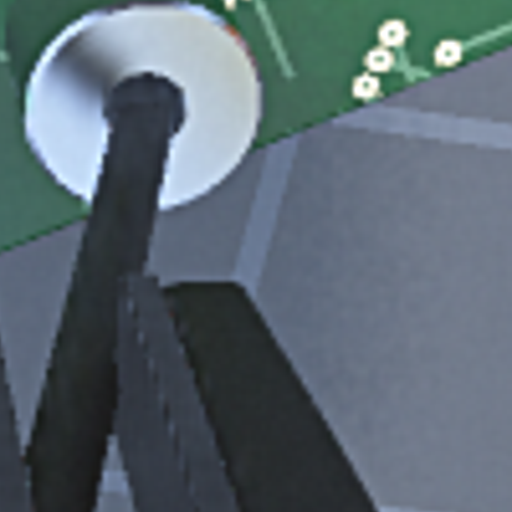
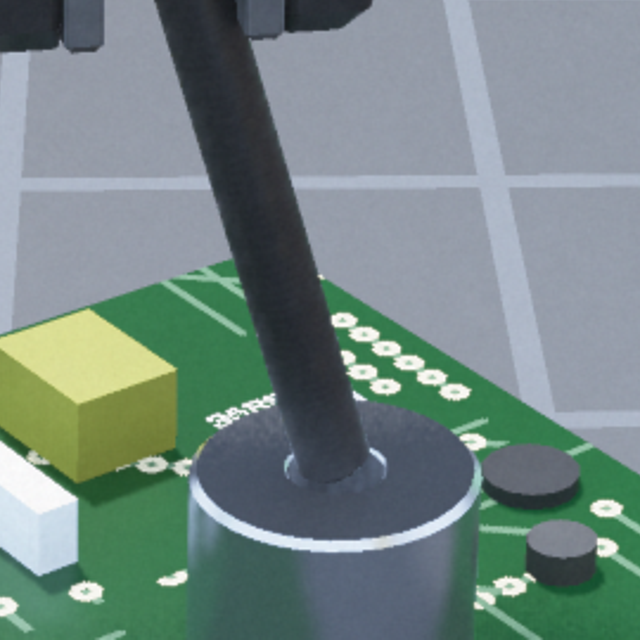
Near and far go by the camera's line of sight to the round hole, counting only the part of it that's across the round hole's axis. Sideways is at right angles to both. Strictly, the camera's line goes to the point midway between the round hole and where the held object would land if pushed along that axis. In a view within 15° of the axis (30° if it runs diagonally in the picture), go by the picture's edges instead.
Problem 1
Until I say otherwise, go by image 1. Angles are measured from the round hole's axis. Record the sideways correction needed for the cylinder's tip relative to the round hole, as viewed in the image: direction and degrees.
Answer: Left, 16°

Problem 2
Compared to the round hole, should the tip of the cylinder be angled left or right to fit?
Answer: Left.

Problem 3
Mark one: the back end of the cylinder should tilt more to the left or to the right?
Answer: right

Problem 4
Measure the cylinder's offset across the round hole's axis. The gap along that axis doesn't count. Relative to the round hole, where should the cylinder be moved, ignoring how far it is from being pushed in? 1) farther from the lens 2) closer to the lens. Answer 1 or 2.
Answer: 2

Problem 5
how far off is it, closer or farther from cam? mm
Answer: farther, 1 mm
